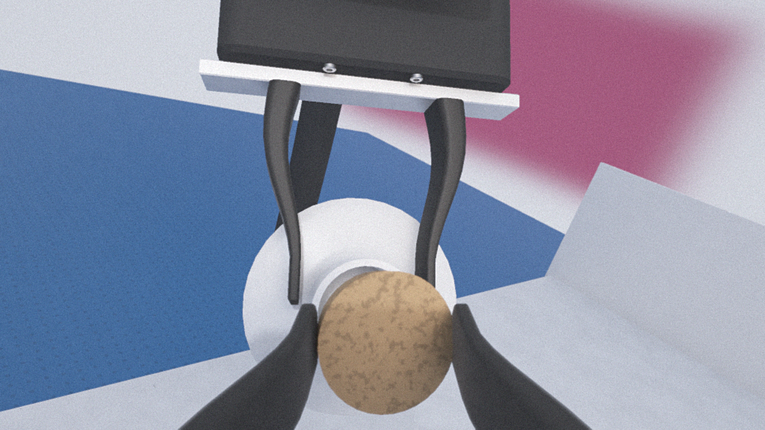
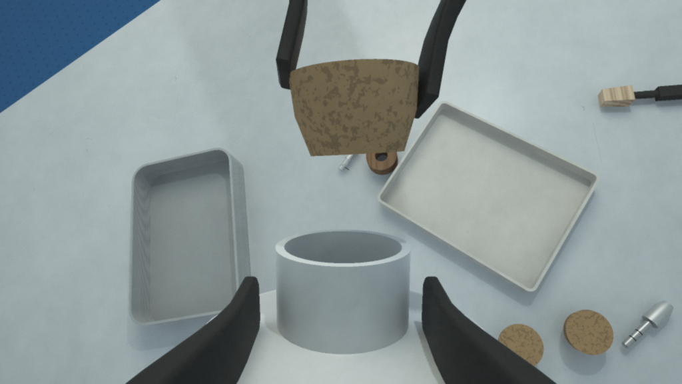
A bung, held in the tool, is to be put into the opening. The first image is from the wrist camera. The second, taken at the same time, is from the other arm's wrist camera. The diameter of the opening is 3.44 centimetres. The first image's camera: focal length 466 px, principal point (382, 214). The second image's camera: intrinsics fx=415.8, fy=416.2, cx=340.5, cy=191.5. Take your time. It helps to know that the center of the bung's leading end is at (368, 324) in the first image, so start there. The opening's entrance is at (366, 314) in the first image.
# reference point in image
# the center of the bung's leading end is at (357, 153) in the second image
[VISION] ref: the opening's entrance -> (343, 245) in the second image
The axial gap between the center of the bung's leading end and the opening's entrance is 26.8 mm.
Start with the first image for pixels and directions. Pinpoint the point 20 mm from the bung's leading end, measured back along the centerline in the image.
(387, 340)
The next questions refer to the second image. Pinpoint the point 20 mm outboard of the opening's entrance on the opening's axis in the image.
(343, 177)
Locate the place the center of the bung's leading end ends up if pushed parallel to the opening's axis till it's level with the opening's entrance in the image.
(356, 245)
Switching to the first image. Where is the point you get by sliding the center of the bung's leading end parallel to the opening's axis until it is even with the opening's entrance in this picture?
(355, 312)
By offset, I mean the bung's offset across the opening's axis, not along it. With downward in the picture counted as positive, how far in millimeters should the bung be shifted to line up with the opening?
+0.8 mm
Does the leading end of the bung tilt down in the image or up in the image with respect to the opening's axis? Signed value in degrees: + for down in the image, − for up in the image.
-2.6
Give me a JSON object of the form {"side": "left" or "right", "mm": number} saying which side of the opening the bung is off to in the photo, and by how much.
{"side": "left", "mm": 3.9}
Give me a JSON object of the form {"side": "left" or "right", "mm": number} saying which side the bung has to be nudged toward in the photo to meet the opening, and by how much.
{"side": "right", "mm": 3.9}
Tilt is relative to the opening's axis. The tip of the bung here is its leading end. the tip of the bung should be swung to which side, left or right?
right
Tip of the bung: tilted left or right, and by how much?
Left by 3.2°
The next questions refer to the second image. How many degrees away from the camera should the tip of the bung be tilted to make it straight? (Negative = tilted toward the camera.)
2.4°
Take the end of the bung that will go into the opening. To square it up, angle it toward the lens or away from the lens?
Away from the lens
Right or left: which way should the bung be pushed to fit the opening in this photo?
It should be pushed to the left.
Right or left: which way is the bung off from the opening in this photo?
It's off to the right.
